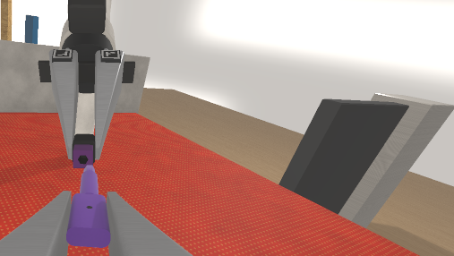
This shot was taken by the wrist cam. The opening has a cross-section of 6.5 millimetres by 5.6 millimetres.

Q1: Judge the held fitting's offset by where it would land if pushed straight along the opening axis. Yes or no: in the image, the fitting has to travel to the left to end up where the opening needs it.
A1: Yes
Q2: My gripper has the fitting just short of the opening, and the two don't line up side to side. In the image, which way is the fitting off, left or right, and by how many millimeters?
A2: Right, 4 mm
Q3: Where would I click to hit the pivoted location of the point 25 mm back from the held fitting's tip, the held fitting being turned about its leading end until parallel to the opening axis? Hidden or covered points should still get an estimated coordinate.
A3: [89, 184]
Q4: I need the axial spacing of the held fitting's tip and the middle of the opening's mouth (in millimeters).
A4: 16 mm
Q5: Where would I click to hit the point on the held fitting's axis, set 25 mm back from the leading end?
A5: [89, 183]
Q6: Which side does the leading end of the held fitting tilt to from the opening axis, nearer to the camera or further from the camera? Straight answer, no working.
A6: further
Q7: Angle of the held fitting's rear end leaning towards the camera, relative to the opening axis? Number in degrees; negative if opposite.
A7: 1.7
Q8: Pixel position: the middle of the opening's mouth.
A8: [83, 159]
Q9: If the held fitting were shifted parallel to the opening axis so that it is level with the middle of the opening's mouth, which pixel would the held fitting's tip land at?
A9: [89, 162]
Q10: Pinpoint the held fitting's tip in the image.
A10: [89, 169]
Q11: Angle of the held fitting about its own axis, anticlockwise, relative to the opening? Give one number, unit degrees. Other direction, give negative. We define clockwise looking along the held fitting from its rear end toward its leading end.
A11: -3.5
